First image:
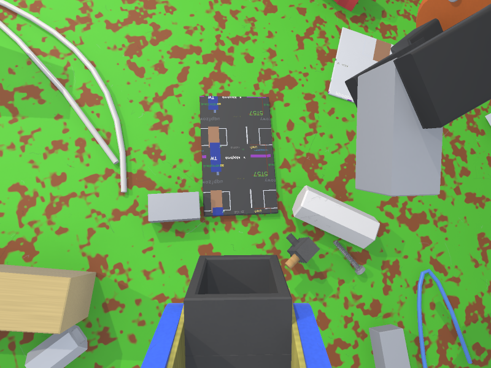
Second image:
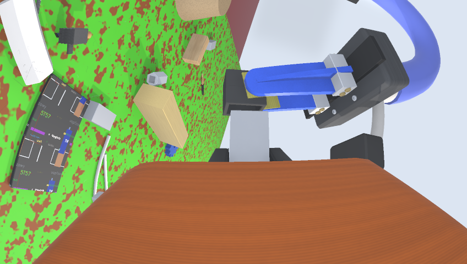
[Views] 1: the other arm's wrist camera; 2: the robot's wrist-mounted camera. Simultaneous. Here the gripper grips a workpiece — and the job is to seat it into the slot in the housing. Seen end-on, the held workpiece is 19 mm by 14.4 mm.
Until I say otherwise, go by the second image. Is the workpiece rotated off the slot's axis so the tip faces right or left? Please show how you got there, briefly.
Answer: Tip at (248, 115)
20 mm back along its center line: (248, 152)
If it were straight, that would be at (249, 152)
The difference has a component of 1.2 px left
At about 1.97 px/mm, that's 1.2 / 1.97 = 0.6 mm
Its tail end leans asin(0.6 / 20) = 2° that way, so its tip points right
So: right

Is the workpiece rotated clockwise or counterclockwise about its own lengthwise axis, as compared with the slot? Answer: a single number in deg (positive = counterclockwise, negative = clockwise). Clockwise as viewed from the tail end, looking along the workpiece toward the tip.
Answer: +8

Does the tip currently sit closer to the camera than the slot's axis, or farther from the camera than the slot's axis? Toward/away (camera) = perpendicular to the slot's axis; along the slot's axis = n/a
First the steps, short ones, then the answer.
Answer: The second image: tip at (248, 115), slot at (243, 110)
The first image: tip at (393, 191), slot at (238, 272)
Let g be the gap along the axis, d the offset away from the second image's camera, and s the offset to the right in the second image
s ≈ 3.2 mm
In the second image it looks 2.7 mm out along the axis: 0.93 g + 0.38 d = 2.7
In the first image it looks 46.4 mm across the axis (right is positive): -0.98 d + 0.19 s = 46.4
Solving: g = 22.0 mm, d = -46.7 mm
So: closer

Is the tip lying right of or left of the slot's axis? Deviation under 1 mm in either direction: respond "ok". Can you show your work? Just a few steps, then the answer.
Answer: Tip at (248, 115), slot at (243, 110)
Gap along the axis ≈ 22.0 mm
Pushed straight in, it lands at (247, 79)
Its miss has a component of 4.7 px right
Scale that way ≈ 1.49 px/mm
Offset = 4.7 / 1.49 = 3.2 mm
So: right

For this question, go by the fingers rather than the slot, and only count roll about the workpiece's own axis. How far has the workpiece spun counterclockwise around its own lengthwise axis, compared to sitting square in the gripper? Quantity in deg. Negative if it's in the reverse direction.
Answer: 0
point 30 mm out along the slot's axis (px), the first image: (237, 167)
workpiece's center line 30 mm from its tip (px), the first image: (397, 88)
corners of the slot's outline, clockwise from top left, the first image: (207, 258), (269, 257), (278, 292), (197, 293)
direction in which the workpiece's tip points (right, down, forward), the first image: [0.01, 1.00, 0.09]
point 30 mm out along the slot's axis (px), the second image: (244, 148)
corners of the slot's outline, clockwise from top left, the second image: (229, 104), (262, 106), (255, 115), (226, 114)
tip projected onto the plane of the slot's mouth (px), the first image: (390, 263)

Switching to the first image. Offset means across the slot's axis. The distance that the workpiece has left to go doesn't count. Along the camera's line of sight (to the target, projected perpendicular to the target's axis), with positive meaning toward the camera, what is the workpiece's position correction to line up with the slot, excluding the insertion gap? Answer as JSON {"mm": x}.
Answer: {"mm": 17.4}

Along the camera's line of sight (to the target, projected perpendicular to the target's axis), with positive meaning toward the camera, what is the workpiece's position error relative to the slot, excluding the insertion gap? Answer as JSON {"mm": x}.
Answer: {"mm": -17.4}

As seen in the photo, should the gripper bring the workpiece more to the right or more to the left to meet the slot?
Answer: It should bring it more to the left.

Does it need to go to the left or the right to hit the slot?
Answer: left
